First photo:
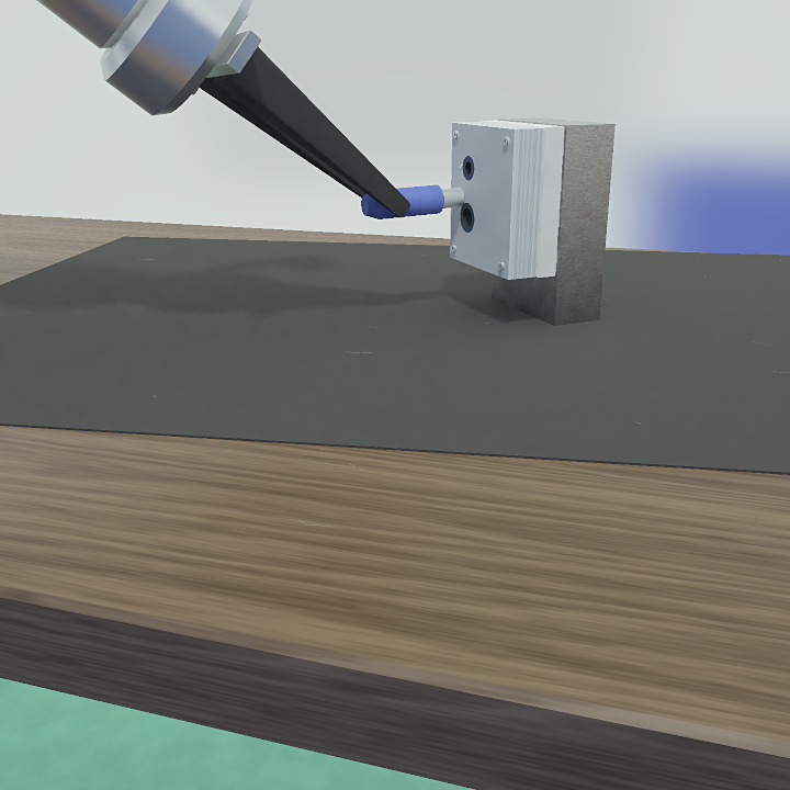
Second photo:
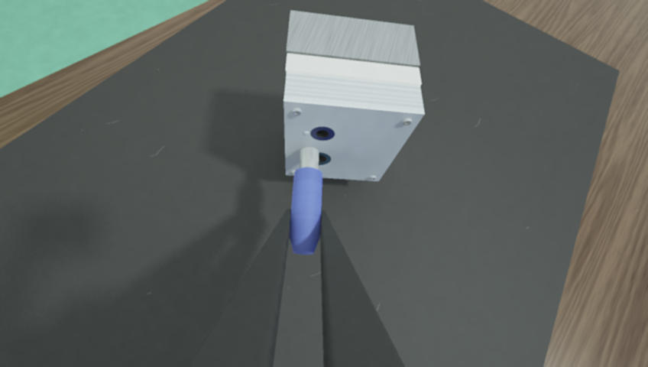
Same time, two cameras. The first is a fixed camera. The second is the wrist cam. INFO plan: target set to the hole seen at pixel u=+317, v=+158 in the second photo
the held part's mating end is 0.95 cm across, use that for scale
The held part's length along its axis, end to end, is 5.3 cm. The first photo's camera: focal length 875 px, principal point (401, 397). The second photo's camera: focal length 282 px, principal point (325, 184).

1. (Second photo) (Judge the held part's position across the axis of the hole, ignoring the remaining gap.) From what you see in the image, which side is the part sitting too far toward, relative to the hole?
The left
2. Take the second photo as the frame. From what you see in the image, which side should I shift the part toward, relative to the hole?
The right
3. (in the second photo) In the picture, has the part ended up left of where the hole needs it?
Yes
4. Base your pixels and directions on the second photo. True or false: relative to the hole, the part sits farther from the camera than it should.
False
